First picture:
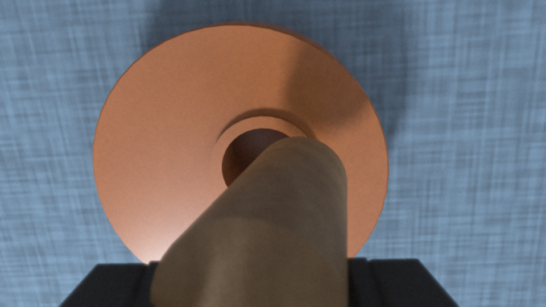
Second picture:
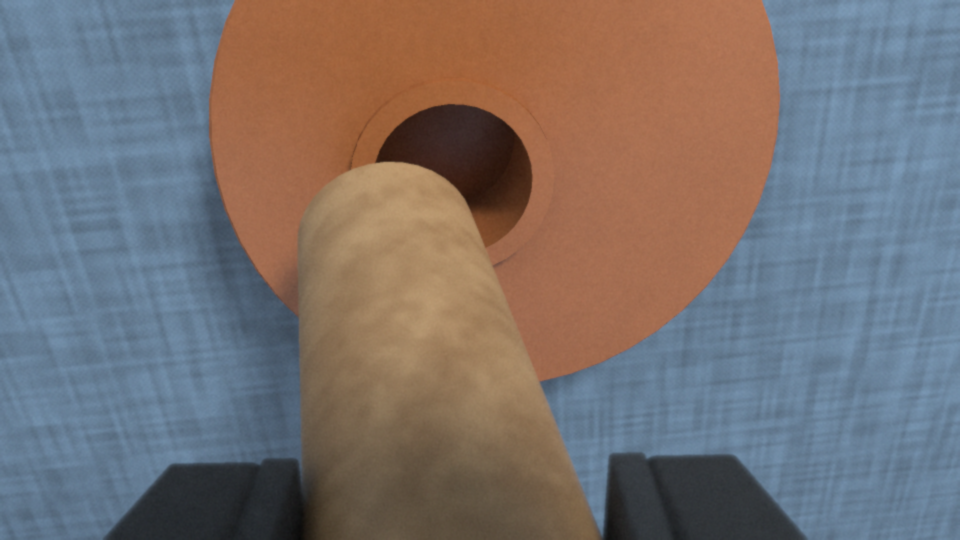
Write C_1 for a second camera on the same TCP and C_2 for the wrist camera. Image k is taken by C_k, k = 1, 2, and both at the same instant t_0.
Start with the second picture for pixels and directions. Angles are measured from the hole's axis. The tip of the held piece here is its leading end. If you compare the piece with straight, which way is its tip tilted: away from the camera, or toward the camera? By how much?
Toward the camera, 7.4 degrees

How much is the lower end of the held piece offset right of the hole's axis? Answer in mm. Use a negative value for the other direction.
-8

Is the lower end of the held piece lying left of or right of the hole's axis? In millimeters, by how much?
left, 8 mm

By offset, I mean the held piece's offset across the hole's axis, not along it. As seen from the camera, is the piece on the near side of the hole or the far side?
far

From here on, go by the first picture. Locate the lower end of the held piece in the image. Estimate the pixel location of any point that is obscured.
[299, 183]

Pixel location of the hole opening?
[264, 169]

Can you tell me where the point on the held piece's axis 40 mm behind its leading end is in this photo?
[261, 273]

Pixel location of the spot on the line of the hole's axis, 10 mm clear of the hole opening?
[261, 185]

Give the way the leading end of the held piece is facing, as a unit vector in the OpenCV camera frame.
[0.17, -0.19, 0.97]

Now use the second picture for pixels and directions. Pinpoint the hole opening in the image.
[453, 183]

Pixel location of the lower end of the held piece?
[387, 242]

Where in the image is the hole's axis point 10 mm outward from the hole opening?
[458, 213]

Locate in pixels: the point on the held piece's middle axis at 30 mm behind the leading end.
[428, 437]

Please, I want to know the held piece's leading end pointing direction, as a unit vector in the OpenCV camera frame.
[-0.20, -0.55, 0.81]

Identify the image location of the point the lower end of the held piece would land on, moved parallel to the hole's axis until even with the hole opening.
[389, 199]

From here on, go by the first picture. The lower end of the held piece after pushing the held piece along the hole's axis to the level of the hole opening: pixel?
[298, 162]

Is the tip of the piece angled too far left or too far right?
Too far right
